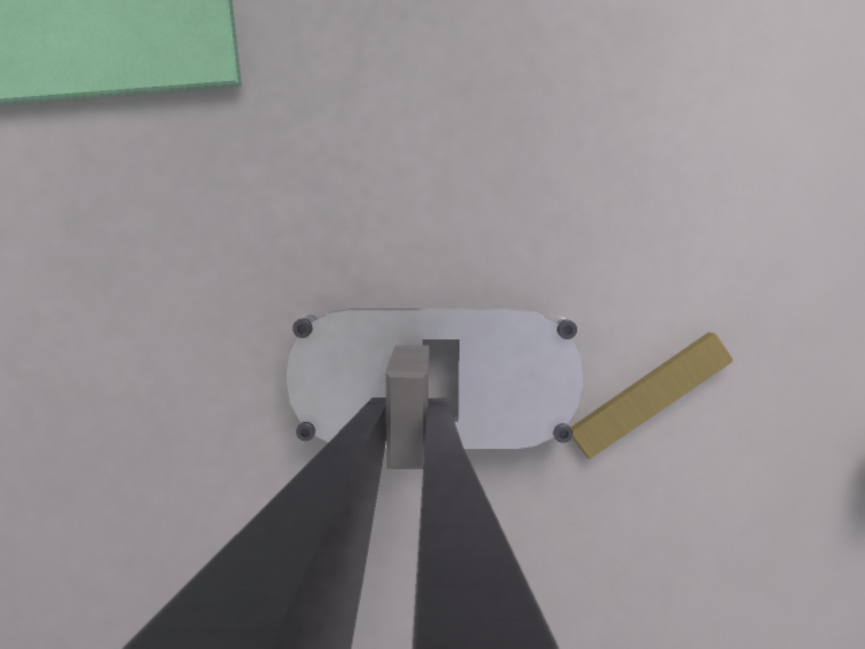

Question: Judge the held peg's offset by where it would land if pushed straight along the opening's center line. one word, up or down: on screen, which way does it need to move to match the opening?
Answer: up

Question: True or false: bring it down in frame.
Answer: False

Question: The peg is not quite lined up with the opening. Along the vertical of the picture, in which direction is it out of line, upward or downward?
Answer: Downward

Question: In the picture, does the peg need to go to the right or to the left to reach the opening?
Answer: It needs to go to the right.
